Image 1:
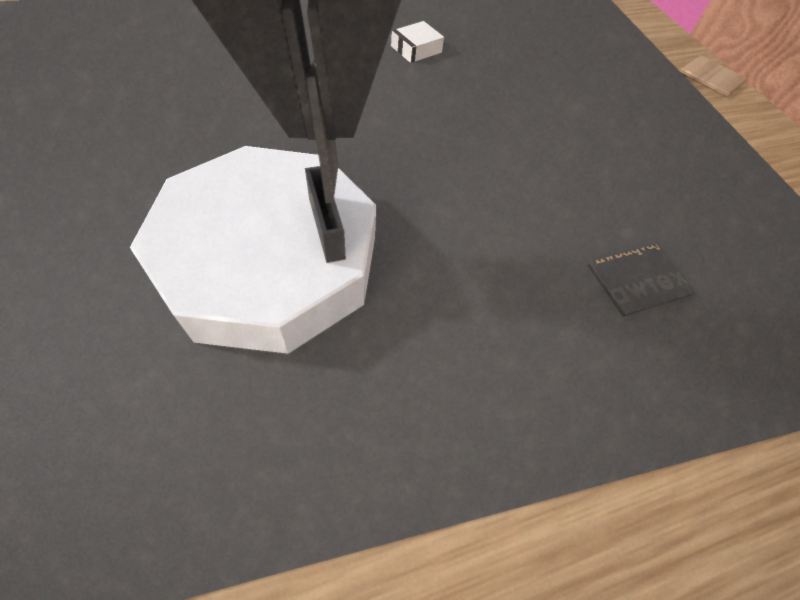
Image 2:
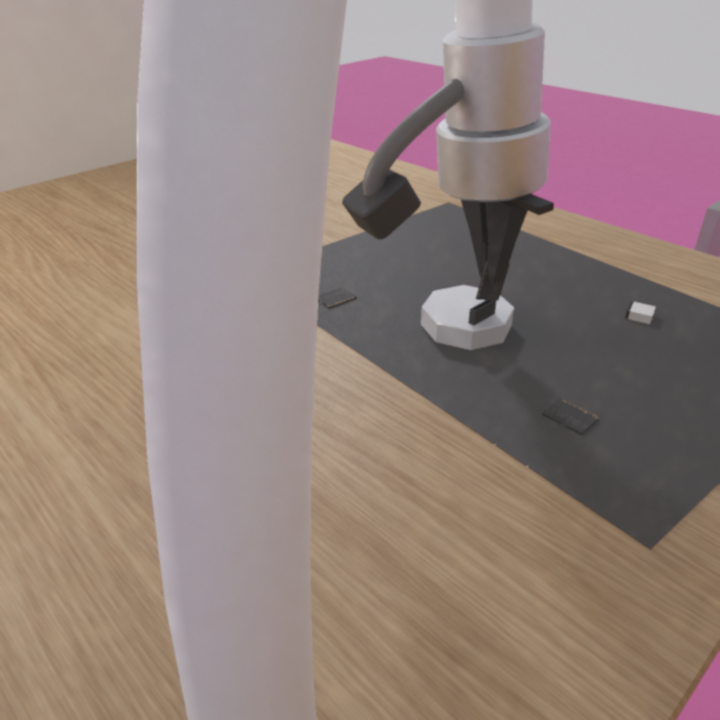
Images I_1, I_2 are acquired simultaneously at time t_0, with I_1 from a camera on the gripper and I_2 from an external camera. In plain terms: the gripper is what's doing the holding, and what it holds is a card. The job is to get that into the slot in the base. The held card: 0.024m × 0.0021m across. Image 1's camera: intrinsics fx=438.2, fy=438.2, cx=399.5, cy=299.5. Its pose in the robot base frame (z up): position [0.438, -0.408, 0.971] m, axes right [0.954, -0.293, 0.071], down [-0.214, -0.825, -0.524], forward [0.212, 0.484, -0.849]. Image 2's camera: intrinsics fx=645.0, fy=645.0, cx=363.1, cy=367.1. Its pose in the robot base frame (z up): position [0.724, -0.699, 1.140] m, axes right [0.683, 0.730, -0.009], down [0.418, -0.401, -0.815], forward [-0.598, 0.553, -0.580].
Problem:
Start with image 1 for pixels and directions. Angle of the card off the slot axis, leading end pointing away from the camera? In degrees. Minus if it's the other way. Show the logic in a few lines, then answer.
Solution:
Leading end at (332, 183)
20 mm back along its center line: (322, 113)
If it were straight, that would be at (328, 124)
The difference has a component of 14.9 px further from the camera
At about 2.46 px/mm, that's 14.9 / 2.46 = 6.1 mm
Its tail end leans asin(6.1 / 20) = 18° that way, so its leading end points nearer to the camera
Answer: -18

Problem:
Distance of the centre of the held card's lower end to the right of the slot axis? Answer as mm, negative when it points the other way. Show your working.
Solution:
Leading end at (332, 183), slot at (323, 197)
Gap along the axis ≈ 5.3 mm
Pushed straight in, it lands at (333, 196)
Its miss has a component of 10.4 px to the right
Scale that way ≈ 3.32 px/mm
Offset = 10.4 / 3.32 = 3.1 mm
Answer: 3.1

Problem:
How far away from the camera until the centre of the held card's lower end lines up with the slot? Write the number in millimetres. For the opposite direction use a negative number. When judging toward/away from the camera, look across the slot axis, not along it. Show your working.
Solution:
Image 1: leading end at (332, 183), slot at (323, 197)
Image 2: leading end at (487, 299), slot at (483, 304)
Let g be the gap along the axis, d the offset away from image 1's camera, and s the offset to the right in image 1
s ≈ 3.1 mm
In image 1 it looks 4.0 mm out along the axis: 0.7 g + 0.71 d - 0.01 s = 4.0
In image 2 it looks 2.5 mm across the axis (right is positive): 0.69 d + 0.72 s = 2.5
Solving: g = 5.4 mm, d = 0.4 mm
Answer: -0.4

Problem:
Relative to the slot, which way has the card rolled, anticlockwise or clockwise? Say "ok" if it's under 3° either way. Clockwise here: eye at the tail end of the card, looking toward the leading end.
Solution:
Clockwise

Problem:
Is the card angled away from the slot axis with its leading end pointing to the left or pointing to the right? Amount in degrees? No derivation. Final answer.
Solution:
Right, 3°

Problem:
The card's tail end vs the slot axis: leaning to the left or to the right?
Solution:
Left
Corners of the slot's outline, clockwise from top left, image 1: (309, 170), (320, 168), (338, 228), (326, 230)
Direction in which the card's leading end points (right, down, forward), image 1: [0.03, 0.75, 0.66]
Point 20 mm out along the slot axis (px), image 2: (485, 282)
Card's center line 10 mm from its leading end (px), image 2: (490, 288)
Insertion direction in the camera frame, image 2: [0.01, 0.81, 0.58]
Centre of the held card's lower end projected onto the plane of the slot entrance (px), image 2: (486, 305)
